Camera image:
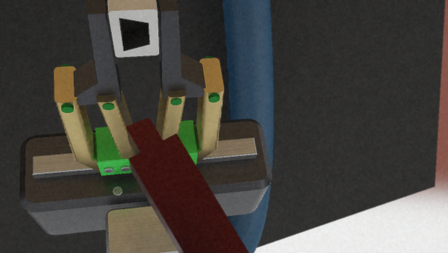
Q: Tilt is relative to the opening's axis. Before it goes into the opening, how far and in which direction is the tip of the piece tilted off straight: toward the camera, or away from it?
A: 11.7° toward the camera
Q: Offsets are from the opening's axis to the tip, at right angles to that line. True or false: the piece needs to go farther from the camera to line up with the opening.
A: True
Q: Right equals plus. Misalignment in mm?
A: -1.5 mm
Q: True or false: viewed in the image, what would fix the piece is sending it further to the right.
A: True
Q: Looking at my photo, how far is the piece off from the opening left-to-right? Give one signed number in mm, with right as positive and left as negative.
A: -1.5 mm
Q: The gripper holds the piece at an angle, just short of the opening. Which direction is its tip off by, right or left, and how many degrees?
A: Left, 24.4 degrees
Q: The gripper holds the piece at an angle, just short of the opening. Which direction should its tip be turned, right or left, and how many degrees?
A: Right, 24.4 degrees
